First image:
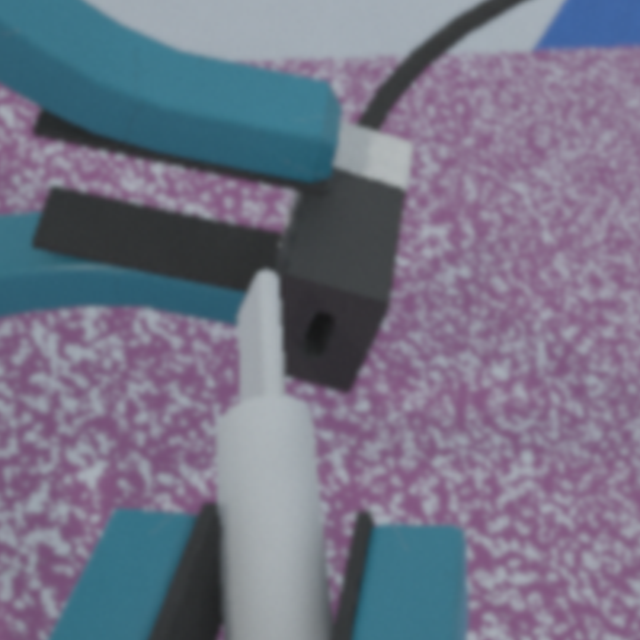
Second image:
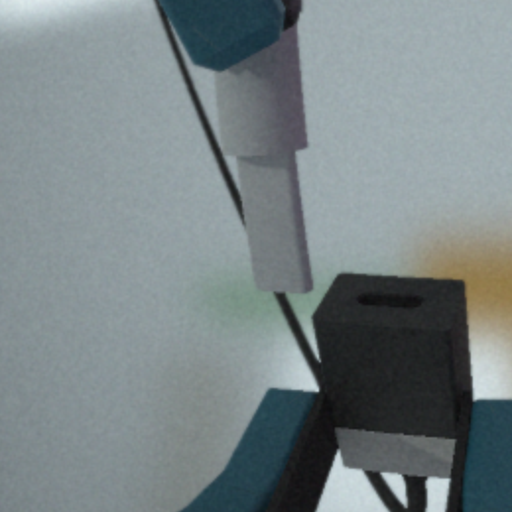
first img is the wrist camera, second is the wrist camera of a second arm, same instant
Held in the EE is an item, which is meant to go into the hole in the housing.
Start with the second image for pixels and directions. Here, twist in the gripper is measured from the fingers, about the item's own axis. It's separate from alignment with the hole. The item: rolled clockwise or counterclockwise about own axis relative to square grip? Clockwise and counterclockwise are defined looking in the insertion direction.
clockwise
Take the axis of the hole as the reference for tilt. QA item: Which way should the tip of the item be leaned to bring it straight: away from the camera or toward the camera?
The tip should be leaned 12° away from the camera.
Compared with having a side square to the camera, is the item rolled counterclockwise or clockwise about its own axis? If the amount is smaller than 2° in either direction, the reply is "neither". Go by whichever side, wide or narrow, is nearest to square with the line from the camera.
clockwise
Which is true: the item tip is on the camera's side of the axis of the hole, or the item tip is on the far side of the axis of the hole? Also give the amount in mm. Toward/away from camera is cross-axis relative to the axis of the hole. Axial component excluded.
camera's side, 3.1 mm
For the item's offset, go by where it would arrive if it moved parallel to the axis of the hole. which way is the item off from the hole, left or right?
left
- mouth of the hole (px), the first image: [317, 337]
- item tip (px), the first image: [257, 295]
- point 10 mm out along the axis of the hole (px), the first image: [303, 415]
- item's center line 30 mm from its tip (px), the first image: [274, 579]
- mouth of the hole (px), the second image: [390, 299]
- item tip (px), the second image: [284, 289]
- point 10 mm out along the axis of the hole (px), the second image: [381, 224]
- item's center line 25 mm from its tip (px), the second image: [255, 60]
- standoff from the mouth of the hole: 5.0 mm
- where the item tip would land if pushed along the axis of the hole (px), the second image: [291, 327]
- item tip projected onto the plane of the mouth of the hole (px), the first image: [267, 256]
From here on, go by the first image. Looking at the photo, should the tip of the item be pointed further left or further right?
It should be pointed further right.
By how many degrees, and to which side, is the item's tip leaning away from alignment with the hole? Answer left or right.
12 degrees, left
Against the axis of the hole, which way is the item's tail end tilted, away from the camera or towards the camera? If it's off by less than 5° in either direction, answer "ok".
ok
